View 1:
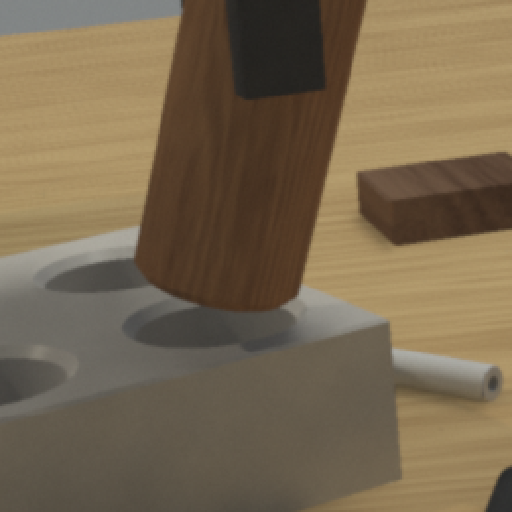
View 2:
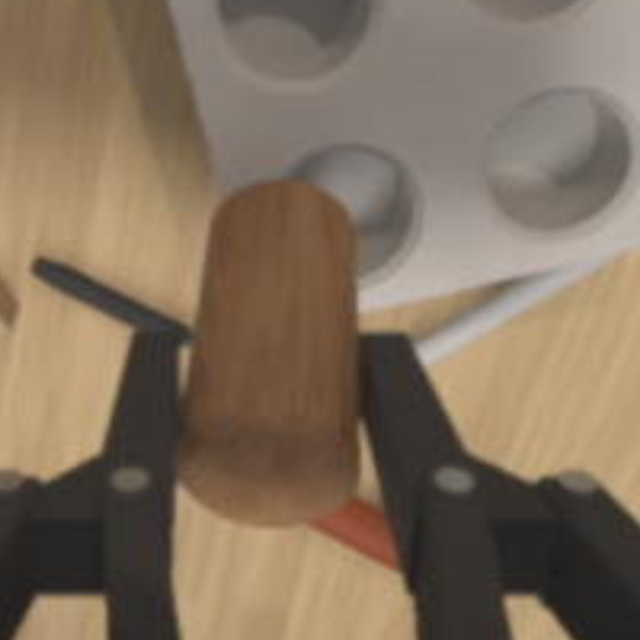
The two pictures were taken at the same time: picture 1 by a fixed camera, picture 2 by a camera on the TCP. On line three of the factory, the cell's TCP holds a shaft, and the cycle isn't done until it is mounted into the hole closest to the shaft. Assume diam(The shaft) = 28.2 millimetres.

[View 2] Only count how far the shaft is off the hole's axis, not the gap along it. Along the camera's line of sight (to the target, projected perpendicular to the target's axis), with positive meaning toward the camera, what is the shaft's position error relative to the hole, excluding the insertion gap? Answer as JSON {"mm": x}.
{"mm": 5}
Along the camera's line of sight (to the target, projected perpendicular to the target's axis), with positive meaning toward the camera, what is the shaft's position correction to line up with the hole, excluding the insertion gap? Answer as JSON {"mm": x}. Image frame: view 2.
{"mm": -5}
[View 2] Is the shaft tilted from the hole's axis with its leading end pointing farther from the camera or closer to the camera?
closer
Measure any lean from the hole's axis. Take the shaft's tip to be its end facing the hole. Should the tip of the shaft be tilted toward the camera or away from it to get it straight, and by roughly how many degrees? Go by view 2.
Away from the camera, 14°
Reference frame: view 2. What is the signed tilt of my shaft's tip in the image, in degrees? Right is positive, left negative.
10°
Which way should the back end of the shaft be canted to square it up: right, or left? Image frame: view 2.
It should be canted right.
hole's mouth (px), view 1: (214, 317)
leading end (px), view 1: (214, 284)
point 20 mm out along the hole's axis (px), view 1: (202, 207)
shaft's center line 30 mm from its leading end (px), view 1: (251, 111)
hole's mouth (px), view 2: (343, 221)
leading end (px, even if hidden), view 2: (282, 232)
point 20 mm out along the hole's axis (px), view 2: (357, 262)
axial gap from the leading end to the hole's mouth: 10 mm
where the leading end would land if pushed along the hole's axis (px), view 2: (279, 213)
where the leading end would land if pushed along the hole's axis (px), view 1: (220, 339)
